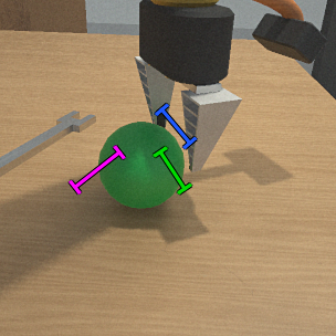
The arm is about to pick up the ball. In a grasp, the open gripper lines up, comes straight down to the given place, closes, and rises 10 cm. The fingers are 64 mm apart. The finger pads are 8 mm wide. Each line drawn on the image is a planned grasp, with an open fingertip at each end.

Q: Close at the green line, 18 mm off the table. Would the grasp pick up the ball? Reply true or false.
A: false
